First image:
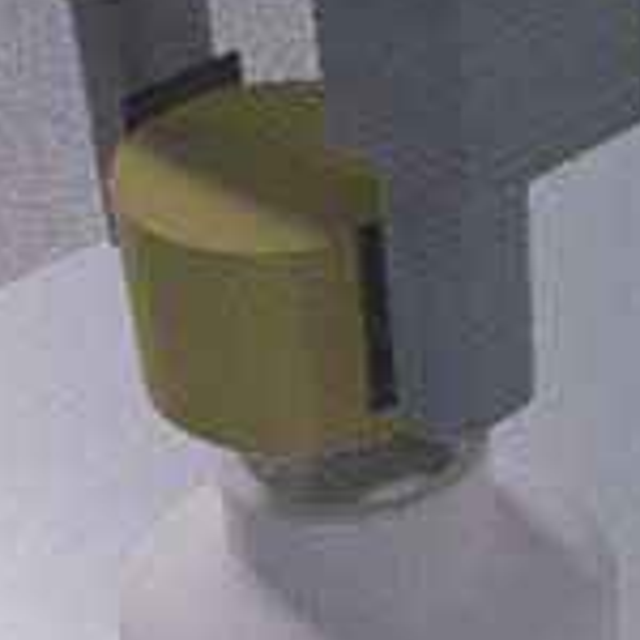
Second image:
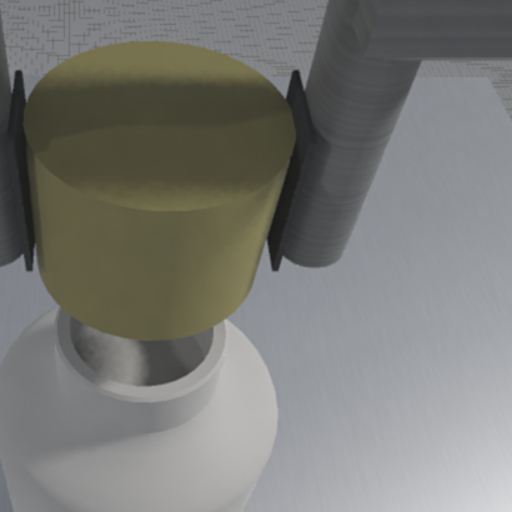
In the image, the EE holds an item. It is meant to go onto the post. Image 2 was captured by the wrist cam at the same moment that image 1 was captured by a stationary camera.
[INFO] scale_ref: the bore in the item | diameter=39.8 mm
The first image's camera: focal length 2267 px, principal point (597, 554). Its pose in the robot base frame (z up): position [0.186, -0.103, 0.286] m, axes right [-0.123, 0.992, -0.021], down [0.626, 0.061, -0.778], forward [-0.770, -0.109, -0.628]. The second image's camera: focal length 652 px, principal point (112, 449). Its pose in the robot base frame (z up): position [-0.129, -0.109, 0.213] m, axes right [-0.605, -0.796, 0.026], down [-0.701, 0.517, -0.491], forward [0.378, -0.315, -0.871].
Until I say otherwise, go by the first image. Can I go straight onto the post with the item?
Not yet. Move the item 4.5 mm right and 3.2 mm to the far side. Then push it straight on.
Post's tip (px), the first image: (351, 435)
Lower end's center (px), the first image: (309, 359)
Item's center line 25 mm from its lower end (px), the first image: (289, 193)
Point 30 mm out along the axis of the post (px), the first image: (331, 248)
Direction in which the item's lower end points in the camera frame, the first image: [0.02, 0.78, 0.63]
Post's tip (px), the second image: (141, 327)
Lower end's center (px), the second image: (146, 255)
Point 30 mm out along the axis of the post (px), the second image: (152, 215)
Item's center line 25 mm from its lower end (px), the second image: (157, 143)
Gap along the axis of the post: 15.4 mm
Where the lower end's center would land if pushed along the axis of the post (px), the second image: (141, 307)
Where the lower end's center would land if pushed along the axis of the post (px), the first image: (320, 452)
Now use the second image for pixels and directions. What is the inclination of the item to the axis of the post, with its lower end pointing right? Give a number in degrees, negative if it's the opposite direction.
0.0
